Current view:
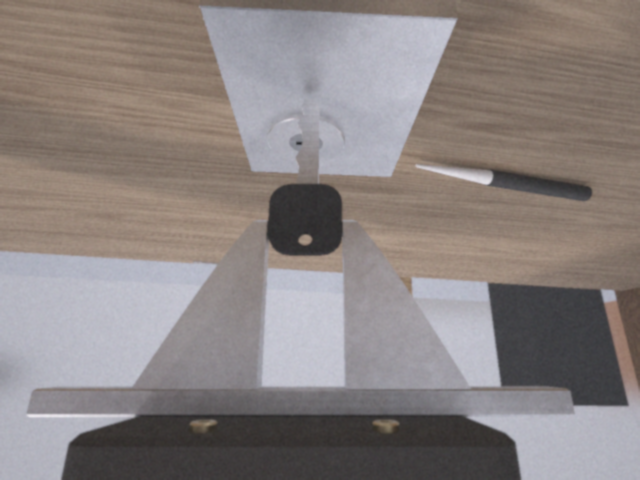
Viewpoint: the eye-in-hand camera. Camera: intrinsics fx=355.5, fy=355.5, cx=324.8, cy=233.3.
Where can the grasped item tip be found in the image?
(308, 101)

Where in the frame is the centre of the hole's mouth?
(306, 143)

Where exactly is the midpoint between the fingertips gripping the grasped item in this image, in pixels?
(305, 222)

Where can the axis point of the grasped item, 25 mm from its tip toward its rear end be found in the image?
(306, 167)

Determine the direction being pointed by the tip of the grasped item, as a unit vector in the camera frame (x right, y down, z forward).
[0.00, -0.94, 0.34]

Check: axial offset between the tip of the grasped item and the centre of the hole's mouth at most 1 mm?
Yes

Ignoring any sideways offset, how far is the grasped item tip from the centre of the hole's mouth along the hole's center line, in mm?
0 mm

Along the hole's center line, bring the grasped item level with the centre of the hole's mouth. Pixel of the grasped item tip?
(308, 100)

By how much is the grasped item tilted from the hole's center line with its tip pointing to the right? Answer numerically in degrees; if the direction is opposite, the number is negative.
-1

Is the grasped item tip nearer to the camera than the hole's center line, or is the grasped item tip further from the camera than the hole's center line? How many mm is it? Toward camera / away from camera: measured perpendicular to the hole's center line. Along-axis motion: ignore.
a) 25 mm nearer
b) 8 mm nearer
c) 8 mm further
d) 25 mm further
a

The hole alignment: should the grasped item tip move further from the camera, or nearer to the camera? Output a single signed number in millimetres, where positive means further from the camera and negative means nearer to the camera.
25

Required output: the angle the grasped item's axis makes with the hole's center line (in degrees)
1
